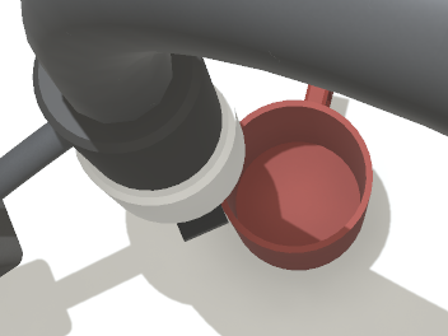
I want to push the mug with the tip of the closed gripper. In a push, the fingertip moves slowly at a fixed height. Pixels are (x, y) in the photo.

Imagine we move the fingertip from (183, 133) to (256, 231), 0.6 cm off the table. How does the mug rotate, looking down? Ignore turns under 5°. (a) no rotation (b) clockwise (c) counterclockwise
c
